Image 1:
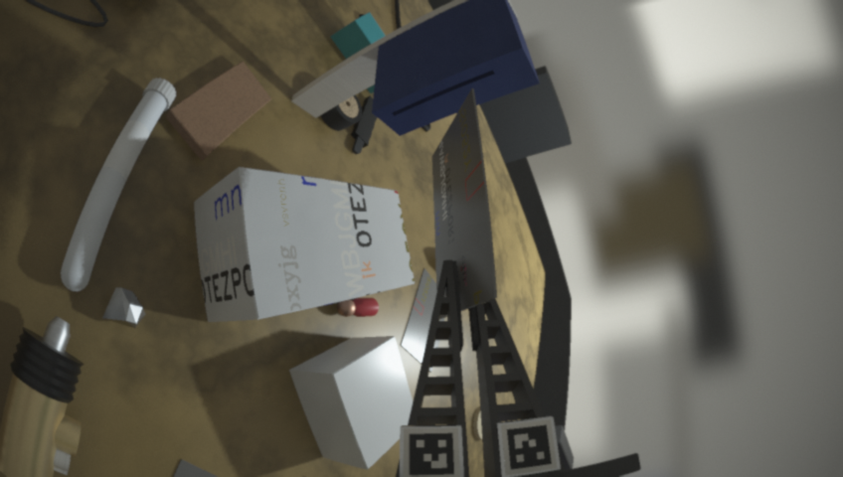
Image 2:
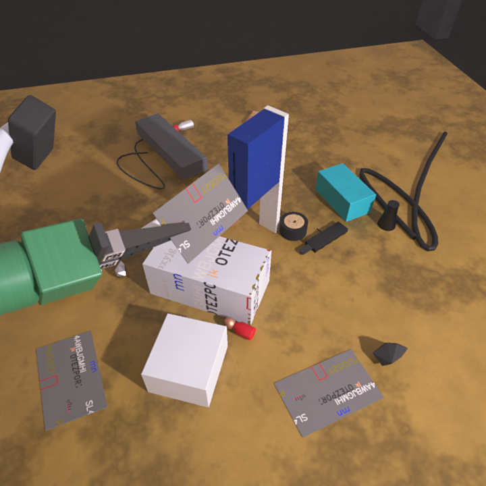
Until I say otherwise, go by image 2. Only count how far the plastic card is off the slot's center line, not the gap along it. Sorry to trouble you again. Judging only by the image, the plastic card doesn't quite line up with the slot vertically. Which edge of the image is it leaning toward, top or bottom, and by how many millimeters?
Bottom, 9 mm

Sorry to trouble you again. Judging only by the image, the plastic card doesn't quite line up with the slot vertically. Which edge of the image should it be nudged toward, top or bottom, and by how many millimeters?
Top, 9 mm

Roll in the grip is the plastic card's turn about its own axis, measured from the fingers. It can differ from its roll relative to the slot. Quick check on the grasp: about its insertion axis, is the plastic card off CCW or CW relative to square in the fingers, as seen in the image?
CW

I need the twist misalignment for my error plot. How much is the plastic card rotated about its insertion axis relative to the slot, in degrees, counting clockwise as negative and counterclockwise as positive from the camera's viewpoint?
41°

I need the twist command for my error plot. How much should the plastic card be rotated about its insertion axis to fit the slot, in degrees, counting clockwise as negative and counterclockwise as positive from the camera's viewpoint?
-41°

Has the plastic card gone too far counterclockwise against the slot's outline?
Yes

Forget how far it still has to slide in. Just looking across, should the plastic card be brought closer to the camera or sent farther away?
farther away

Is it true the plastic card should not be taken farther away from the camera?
No
